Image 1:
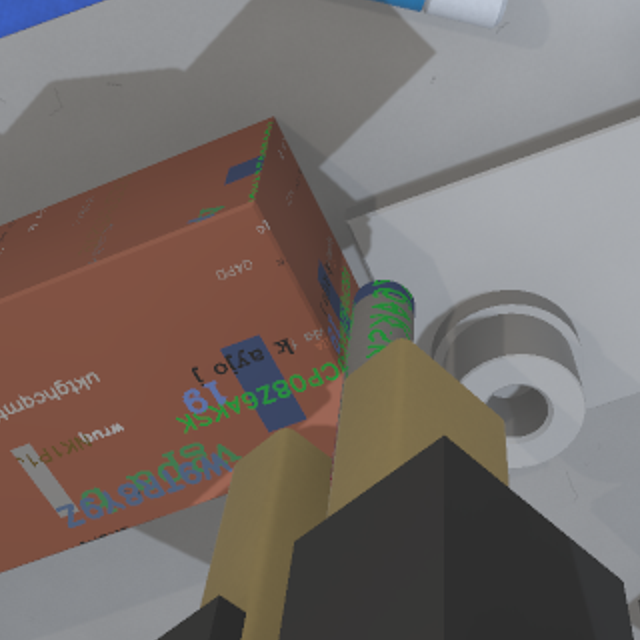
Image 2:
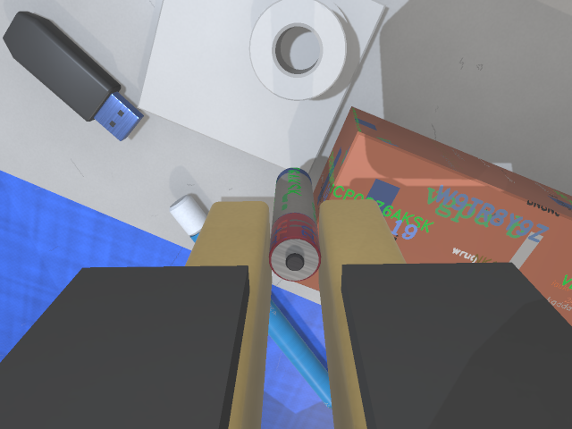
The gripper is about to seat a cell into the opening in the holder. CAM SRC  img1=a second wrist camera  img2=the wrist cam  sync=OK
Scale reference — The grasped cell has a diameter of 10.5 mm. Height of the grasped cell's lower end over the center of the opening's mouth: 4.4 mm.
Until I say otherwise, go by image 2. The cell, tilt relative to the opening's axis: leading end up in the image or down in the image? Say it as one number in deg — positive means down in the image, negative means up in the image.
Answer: 0
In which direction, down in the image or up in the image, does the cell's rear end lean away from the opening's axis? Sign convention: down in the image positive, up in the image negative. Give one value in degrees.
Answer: 0
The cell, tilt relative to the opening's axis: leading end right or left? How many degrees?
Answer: left, 5 degrees
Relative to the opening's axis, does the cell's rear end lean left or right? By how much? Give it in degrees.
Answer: right, 5 degrees
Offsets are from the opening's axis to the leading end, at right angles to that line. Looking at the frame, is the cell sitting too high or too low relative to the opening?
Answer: Too low
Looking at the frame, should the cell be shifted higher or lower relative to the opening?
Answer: Higher
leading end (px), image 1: (384, 304)
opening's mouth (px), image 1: (516, 414)
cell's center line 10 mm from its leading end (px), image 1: (381, 339)
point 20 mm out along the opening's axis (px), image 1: (530, 485)
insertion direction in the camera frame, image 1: [-0.05, -0.48, 0.88]
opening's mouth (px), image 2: (297, 51)
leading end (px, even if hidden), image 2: (293, 183)
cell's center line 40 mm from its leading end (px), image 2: (294, 250)
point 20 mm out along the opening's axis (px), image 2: (290, 56)
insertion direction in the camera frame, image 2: [0.10, -0.41, 0.90]
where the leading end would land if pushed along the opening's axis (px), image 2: (294, 178)
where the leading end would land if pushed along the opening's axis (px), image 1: (383, 291)
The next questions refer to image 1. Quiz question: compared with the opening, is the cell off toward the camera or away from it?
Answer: Toward it
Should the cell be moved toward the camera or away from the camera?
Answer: away from the camera
